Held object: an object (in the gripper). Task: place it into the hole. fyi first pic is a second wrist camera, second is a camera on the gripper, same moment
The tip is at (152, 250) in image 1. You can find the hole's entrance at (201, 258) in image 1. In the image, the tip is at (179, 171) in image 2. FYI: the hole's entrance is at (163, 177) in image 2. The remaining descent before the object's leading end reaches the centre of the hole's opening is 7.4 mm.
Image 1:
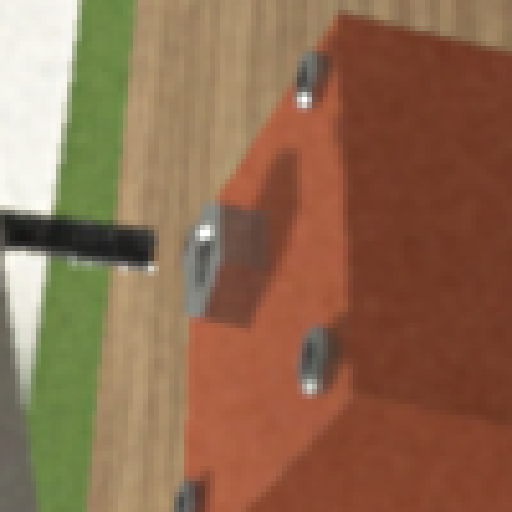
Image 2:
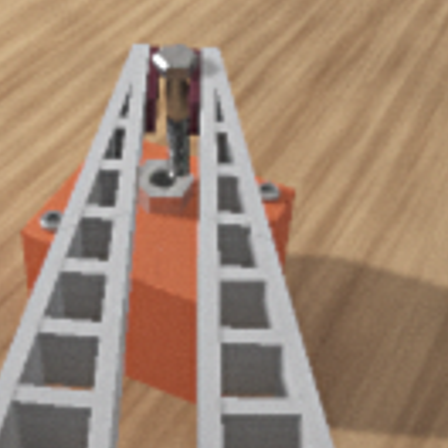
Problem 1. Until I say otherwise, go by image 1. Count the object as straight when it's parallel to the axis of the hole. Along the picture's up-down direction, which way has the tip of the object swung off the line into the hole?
Upward
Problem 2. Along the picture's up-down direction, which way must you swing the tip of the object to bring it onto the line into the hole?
Downward
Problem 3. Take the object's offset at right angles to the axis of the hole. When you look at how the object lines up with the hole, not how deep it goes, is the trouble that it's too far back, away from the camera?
No
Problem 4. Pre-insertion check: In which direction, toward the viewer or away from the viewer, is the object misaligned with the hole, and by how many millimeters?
Toward the viewer, 6.8 mm
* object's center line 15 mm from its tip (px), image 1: (15, 230)
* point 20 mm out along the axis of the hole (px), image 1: (29, 221)
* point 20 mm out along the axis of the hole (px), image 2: (165, 110)
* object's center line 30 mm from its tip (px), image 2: (175, 63)
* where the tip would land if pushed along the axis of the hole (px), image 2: (178, 195)
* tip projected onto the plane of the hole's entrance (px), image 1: (217, 264)
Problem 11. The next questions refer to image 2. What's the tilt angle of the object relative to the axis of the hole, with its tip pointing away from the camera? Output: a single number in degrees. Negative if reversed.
2
